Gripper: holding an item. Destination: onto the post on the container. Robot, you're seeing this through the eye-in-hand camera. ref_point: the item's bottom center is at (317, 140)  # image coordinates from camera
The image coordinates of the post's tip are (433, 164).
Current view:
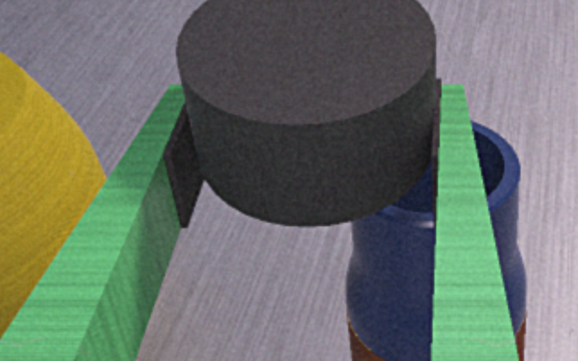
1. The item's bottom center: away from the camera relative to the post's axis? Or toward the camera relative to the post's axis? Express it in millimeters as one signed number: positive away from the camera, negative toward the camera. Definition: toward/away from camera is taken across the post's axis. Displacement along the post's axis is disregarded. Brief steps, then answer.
Bottom at (317, 140), post at (433, 164)
Gap along the axis ≈ 11.4 mm
Pushed straight on, it lands at (325, 206)
Its miss has a component of 32.9 px toward the camera
Scale that way ≈ 4.5 px/mm
Offset = 32.9 / 4.5 = 7.3 mm
So: -7.3
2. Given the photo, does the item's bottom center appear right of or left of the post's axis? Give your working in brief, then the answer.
Bottom at (317, 140), post at (433, 164)
Gap along the axis ≈ 11.4 mm
Pushed straight on, it lands at (325, 206)
Its miss has a component of 110.2 px left
Scale that way ≈ 7.02 px/mm
Offset = 110.2 / 7.02 = 15.7 mm
So: Left
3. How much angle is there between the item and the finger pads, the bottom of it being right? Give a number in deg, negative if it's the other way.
-2
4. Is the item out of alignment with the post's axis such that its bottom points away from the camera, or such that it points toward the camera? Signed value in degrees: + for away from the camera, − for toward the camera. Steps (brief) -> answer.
If it were straight, the item would be seen about 53° from end-on
It's seen about 47° from end-on
Its top leans 53 - 47 = 6° toward the camera, so its bottom points away from the camera
So: 6
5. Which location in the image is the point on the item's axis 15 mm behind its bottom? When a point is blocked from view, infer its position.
(309, 50)
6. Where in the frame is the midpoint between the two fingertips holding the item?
(322, 113)
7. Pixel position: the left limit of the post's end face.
(349, 171)
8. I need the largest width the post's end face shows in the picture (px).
168 px
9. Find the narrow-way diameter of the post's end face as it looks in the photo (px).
105 px
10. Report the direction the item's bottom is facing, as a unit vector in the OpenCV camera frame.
[-0.04, 0.74, 0.67]
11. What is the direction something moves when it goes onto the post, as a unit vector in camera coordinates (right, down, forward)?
[0.00, 0.80, 0.59]
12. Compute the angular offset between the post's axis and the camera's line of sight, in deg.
51 degrees
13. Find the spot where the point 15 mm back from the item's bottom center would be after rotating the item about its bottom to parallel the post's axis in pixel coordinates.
(306, 43)
